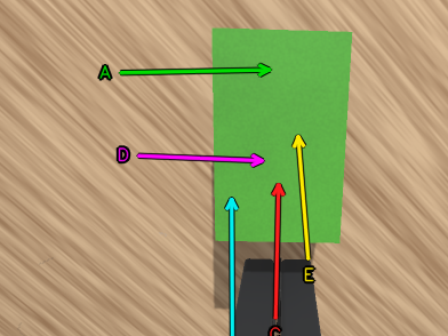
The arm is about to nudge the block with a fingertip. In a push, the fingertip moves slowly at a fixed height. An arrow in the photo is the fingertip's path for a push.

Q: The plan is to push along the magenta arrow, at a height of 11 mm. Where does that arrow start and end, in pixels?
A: From (139, 155) to (262, 160)

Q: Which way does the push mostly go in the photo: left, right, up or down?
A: right

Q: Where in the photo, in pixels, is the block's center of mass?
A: (280, 129)

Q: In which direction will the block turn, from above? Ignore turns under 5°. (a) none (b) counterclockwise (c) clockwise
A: b
